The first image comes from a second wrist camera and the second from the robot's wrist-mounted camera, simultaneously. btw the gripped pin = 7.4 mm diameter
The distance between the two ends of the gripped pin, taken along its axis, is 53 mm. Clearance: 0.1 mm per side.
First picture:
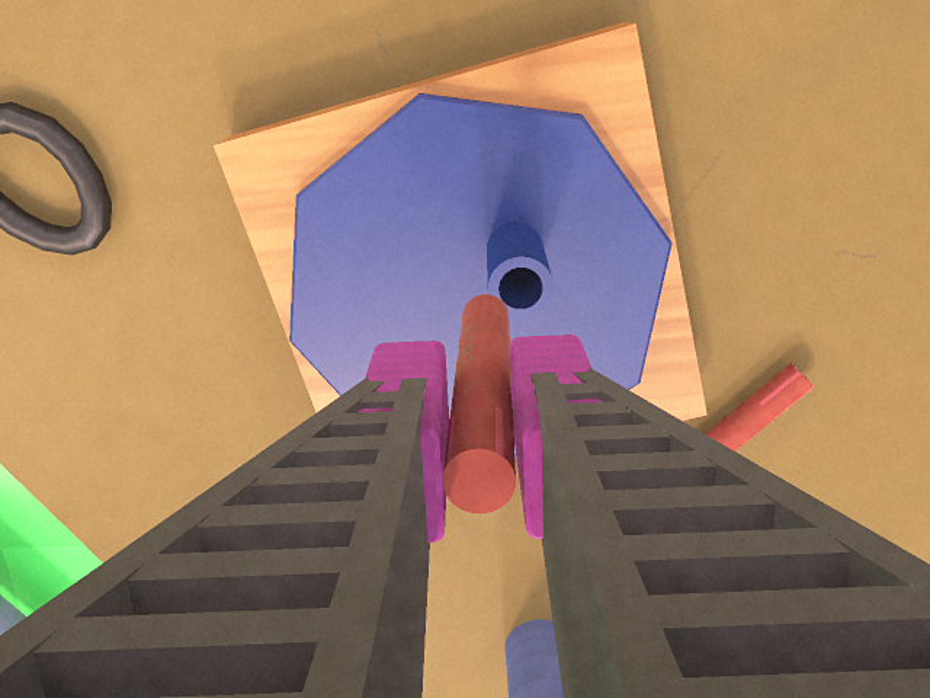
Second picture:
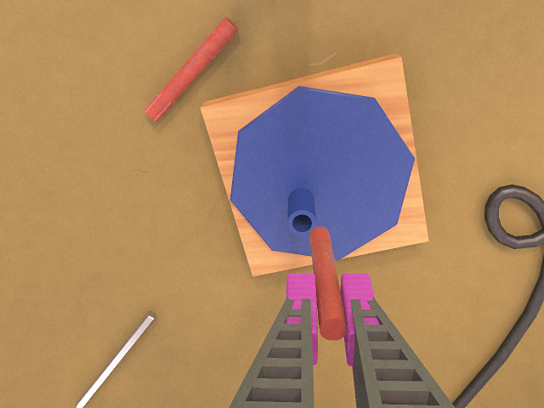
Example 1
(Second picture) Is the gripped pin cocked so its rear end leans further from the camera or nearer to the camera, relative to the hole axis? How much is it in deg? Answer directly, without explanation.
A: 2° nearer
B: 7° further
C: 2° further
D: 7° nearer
C
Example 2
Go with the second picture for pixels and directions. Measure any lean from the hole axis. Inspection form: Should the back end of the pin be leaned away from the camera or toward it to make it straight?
The back end should be leaned 2° toward the camera.
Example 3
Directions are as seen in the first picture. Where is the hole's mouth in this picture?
(520, 288)
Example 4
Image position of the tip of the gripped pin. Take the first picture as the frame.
(485, 316)
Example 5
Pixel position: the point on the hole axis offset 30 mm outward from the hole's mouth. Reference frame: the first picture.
(531, 357)
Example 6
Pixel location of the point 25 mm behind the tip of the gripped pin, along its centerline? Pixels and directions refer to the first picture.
(483, 376)
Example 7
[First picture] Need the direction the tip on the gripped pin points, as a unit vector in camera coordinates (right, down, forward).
[0.04, -0.35, 0.94]
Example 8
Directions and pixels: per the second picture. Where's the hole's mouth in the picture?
(302, 223)
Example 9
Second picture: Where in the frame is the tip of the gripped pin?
(319, 235)
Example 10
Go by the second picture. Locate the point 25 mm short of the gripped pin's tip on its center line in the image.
(325, 272)
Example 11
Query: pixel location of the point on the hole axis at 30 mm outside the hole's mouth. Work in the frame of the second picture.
(303, 261)
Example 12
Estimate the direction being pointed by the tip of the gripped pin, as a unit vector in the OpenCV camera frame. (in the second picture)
[0.02, -0.42, 0.91]
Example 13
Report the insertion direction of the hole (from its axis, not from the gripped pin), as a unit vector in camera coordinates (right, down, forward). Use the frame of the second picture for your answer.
[0.04, -0.39, 0.92]
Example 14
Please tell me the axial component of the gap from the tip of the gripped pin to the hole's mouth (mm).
11.7
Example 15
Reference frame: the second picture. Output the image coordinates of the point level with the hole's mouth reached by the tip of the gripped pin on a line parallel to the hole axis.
(318, 222)
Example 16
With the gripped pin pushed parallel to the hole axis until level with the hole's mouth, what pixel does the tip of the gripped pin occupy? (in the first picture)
(484, 292)
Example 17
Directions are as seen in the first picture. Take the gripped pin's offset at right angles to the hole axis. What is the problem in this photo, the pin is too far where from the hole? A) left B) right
A
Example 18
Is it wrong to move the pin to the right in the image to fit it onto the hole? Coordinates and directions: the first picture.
No
